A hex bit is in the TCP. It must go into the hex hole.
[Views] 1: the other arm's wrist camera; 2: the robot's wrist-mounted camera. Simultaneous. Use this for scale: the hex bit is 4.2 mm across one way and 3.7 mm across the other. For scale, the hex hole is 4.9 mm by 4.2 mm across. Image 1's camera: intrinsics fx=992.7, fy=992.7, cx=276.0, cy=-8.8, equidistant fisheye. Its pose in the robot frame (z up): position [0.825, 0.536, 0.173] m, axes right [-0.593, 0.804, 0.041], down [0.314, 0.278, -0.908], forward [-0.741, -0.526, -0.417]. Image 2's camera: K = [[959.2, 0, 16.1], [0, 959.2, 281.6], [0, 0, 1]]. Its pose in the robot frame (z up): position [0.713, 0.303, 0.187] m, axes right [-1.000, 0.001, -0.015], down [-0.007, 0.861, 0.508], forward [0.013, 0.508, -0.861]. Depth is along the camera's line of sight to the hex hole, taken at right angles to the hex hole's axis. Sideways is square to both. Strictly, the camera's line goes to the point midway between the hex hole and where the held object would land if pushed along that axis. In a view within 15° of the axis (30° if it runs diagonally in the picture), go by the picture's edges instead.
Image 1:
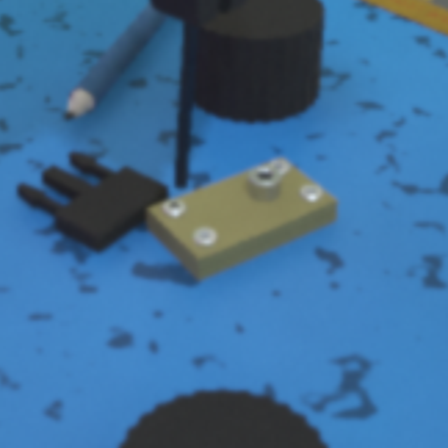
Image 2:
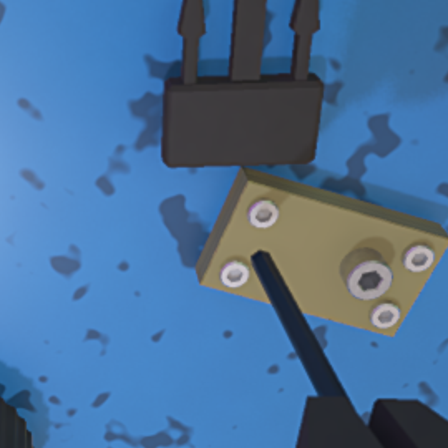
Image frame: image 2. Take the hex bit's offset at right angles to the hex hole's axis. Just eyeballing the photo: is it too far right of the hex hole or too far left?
It's too far left.
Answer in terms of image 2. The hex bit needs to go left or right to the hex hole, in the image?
Right
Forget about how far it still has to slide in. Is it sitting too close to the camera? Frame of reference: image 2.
Yes
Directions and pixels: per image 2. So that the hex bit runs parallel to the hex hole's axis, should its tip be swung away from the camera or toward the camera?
Away
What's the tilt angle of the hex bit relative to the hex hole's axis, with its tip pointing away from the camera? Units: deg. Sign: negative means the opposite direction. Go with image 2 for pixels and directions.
-3
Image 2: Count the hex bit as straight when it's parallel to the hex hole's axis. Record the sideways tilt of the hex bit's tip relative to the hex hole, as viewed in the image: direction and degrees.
Left, 3°
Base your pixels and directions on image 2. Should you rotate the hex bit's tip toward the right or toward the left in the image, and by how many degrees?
Toward the right, 3°
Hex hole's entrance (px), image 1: (264, 174)
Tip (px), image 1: (180, 186)
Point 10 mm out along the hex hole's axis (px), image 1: (265, 144)
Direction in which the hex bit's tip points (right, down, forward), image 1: [-0.10, 0.92, 0.38]
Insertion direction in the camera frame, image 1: [-0.04, 0.91, 0.42]
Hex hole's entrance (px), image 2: (370, 281)
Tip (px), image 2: (259, 257)
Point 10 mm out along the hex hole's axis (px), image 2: (385, 306)
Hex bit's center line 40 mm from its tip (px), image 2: (325, 381)
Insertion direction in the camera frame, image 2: [0.02, -0.51, 0.86]
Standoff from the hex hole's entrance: 5.8 mm
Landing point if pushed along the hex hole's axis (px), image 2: (253, 243)
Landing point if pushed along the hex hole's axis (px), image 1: (180, 204)
